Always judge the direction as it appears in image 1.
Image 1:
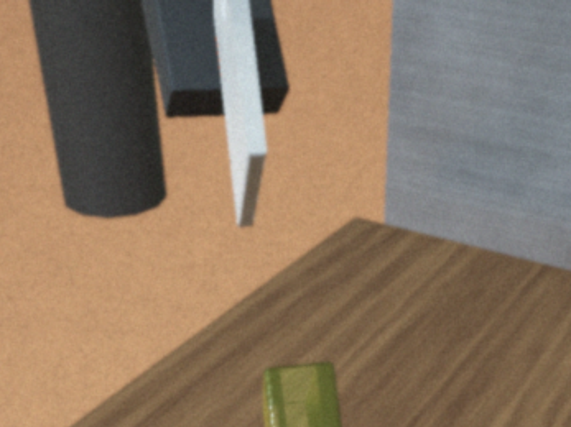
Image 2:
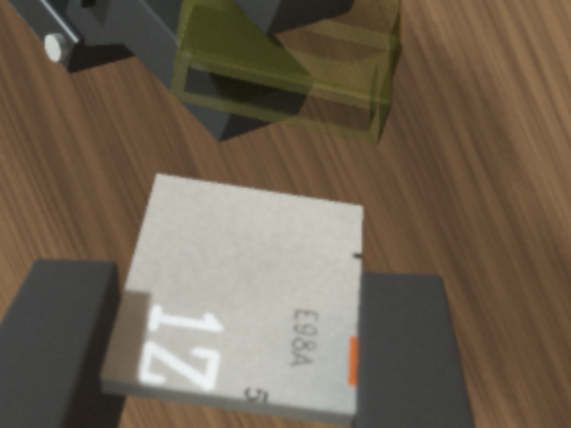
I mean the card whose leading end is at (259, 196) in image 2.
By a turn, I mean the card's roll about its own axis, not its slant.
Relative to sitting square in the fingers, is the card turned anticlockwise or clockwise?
anticlockwise
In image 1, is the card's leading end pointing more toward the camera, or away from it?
toward
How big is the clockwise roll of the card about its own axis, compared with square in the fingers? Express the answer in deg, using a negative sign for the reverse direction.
-8
